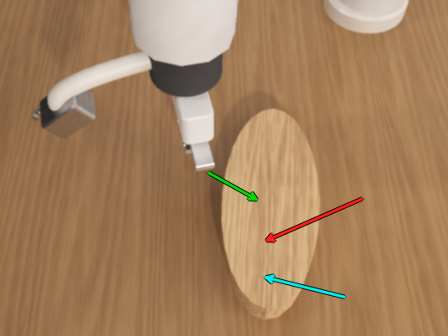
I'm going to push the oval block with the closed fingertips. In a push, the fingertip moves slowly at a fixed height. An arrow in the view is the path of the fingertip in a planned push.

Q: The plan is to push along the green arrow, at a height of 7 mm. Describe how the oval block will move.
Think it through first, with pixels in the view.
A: The push goes from (209, 173) to (256, 199).
In the view, it goes mostly right.
The center of mass is at (269, 204).
The push's line passes through the center of mass.
Pushing right, through the center of mass, slides it with almost no turn.
Answer: It slides along with almost no turn.
